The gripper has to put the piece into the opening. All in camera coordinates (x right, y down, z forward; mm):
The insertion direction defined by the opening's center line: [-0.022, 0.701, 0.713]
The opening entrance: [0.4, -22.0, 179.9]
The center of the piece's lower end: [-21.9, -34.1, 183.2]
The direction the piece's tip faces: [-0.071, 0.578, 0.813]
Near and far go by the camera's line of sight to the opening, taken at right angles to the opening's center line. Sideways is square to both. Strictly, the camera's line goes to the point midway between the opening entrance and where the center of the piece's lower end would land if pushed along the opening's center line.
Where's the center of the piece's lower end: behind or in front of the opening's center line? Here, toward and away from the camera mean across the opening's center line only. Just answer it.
Behind
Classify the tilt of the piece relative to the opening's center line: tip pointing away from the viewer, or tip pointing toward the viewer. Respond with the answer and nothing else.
Away
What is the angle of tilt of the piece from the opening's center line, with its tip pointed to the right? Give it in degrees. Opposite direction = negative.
-2
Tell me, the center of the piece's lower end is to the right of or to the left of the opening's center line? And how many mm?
21.9 mm left
